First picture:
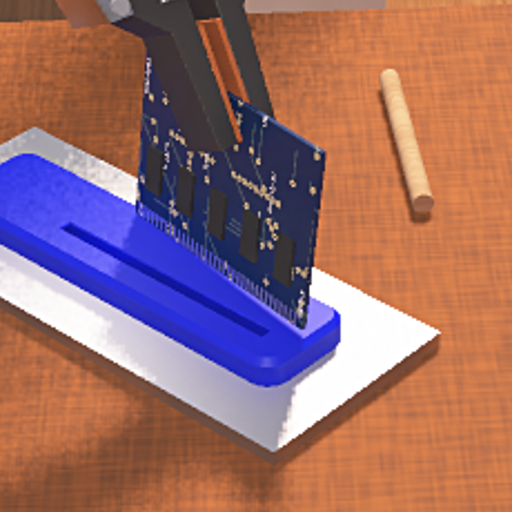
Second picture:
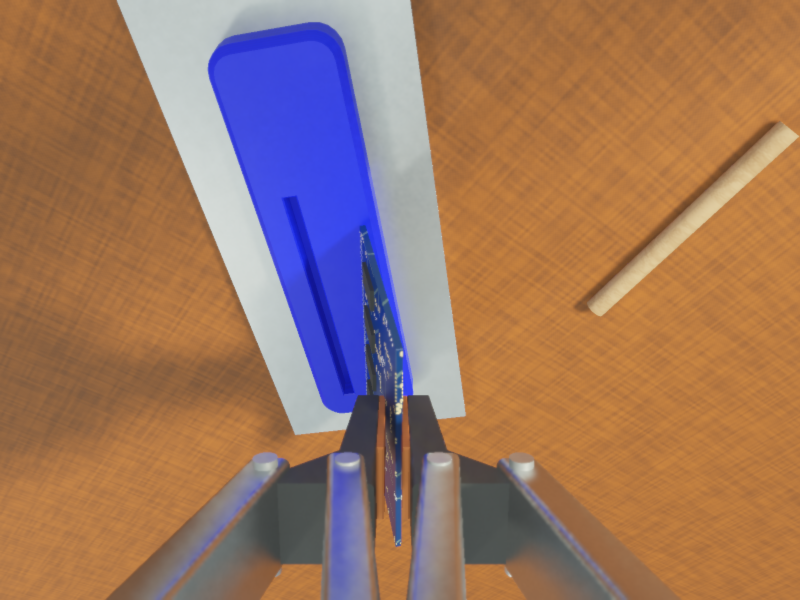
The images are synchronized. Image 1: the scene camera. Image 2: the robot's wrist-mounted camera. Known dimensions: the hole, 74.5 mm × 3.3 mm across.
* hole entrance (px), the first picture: [162, 277]
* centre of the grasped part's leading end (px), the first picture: [217, 268]
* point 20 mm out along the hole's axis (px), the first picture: [156, 213]
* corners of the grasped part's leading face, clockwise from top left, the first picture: [138, 215], [143, 213], [302, 326], [297, 328]
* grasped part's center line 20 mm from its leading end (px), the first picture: [223, 200]
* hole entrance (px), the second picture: [323, 308]
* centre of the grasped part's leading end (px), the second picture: [366, 330]
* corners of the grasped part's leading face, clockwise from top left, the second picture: [359, 230], [365, 229], [371, 409], [366, 410]
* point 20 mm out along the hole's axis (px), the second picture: [317, 356]
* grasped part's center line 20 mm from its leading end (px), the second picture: [377, 376]
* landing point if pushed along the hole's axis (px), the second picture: [366, 328]
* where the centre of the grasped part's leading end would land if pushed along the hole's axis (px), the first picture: [217, 272]
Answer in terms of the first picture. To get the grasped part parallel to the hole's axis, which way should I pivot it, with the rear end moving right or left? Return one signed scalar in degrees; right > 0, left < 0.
-8.2
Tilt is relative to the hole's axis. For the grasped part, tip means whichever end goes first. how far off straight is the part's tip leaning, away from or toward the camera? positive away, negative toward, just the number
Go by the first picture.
-6.9°
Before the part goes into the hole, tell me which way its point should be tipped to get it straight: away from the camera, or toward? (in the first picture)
Away
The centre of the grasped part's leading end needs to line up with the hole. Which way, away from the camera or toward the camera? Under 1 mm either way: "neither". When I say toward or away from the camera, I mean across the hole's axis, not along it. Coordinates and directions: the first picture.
neither
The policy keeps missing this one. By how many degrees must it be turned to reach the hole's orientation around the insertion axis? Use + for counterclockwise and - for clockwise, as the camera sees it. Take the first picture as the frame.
9.2°
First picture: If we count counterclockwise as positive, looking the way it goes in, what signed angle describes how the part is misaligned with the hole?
-9.2°
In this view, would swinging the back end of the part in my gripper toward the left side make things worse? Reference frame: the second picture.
No
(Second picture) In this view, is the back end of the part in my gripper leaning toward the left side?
No
